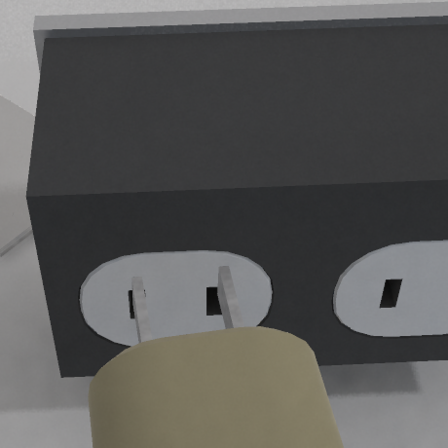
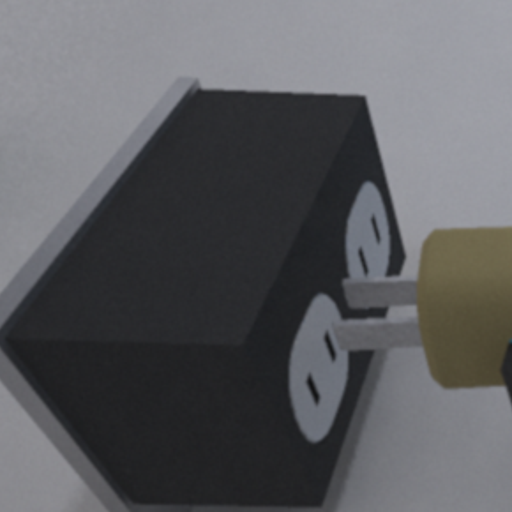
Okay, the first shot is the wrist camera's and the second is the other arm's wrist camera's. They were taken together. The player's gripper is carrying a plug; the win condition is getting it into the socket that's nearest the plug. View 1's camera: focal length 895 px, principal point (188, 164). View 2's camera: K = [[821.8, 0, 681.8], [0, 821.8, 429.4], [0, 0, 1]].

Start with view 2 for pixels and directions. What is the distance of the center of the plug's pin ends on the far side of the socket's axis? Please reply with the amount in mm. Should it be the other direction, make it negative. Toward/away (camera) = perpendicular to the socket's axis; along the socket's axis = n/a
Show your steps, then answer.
View 2: tip at (340, 314), socket at (322, 367)
View 1: tip at (180, 283), socket at (176, 302)
Let g be the gap along the axis, d the offset away from view 2's camera, and s the offset downward in view 2
s ≈ -10.8 mm
In view 2 it looks 3.4 mm out along the axis: 0.93 g + 0.36 d + 0.01 s = 3.4
In view 1 it looks 0.7 mm across the axis (right is positive): 0.72 d - 0.7 s = 0.7
Solving: g = 7.5 mm, d = -9.5 mm
Answer: -9.5
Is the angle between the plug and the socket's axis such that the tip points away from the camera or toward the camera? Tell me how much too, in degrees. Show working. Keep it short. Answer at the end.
If it were straight, the plug would be seen about 70° from end-on
It's seen about 75° from end-on
Its rear end leans 75 - 70 = 5° away from the camera, so its tip points toward the camera
Answer: 5° toward
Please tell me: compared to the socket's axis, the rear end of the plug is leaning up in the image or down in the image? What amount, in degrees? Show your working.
Tip at (340, 314)
30 mm back along its center line: (497, 307)
If it were straight, that would be at (495, 318)
The difference has a component of 11.9 px up in the image
At about 5.09 px/mm, that's 11.9 / 5.09 = 2.3 mm
Its rear end leans asin(2.3 / 30) = 4° that way, so its tip points down in the image
Answer: 4° up
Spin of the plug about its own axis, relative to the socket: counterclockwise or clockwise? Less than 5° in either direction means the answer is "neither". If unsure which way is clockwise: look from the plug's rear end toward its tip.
neither
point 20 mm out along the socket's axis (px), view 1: (181, 411)
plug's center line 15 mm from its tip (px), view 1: (197, 369)
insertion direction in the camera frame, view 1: [-0.05, -0.69, 0.72]
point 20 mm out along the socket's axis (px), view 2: (419, 370)
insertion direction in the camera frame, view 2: [-1.00, -0.02, -0.04]
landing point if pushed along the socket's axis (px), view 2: (301, 313)
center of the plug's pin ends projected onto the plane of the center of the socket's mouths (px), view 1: (178, 244)
